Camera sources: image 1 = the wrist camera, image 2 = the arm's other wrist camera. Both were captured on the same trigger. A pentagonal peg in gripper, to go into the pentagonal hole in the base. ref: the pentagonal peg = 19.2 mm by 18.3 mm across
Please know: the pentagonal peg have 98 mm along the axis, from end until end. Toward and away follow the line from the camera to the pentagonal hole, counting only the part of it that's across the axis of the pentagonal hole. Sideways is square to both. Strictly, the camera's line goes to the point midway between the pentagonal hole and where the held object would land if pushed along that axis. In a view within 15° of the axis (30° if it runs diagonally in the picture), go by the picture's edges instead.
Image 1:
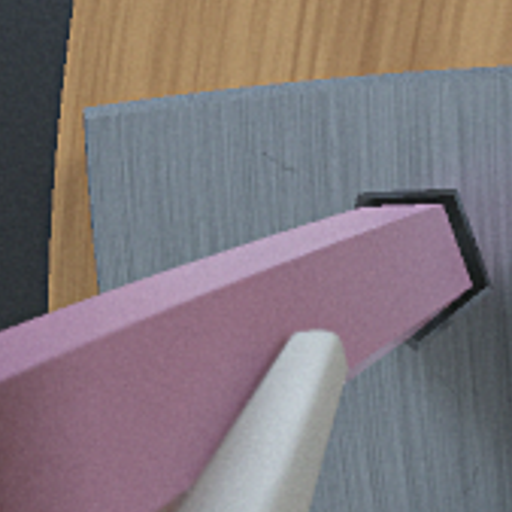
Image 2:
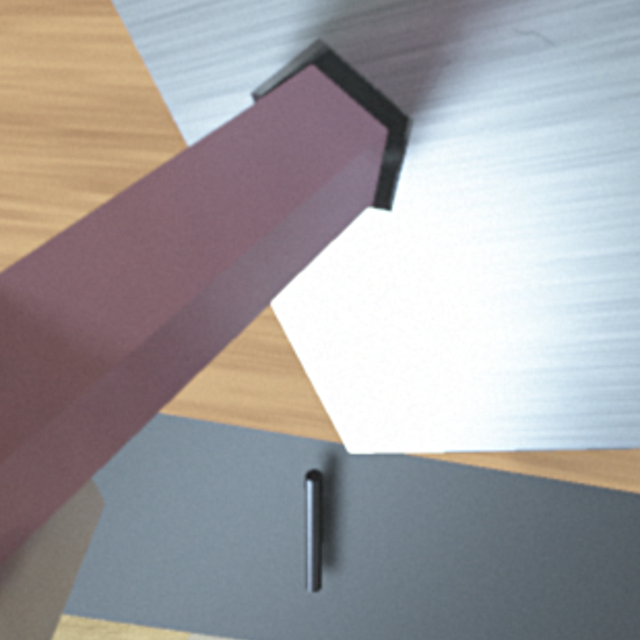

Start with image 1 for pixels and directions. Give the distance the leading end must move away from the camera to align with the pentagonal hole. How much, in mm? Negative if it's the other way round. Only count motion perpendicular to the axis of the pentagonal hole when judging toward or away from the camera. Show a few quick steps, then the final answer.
Image 1: leading end at x=407, y=263, pentagonal hole at x=410, y=263
Image 2: leading end at x=327, y=139, pentagonal hole at x=334, y=134
Let g be the gap along the axis, d the offset away from image 1's camera, and s the offset downward in image 1
s ≈ -0.2 mm
In image 1 it looks 0.4 mm out along the axis: 0.37 g + 0.93 d = 0.4
In image 2 it looks 1.1 mm out along the axis: 0.63 g - 0.02 d - 0.78 s = 1.1
Solving: g = 1.5 mm, d = -0.2 mm
=> 0.2
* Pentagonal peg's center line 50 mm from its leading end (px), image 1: x=239, y=350
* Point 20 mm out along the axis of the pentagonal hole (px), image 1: x=357, y=290
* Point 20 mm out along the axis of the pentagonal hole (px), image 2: x=251, y=202
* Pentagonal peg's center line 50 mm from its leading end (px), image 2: x=64, y=349
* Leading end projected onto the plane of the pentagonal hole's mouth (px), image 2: x=332, y=135
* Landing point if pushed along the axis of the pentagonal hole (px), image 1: x=410, y=262

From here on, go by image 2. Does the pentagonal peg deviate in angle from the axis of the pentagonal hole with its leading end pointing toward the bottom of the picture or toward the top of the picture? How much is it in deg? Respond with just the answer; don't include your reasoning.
0°

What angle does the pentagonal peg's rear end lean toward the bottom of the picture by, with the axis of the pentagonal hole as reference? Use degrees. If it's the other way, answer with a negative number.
0
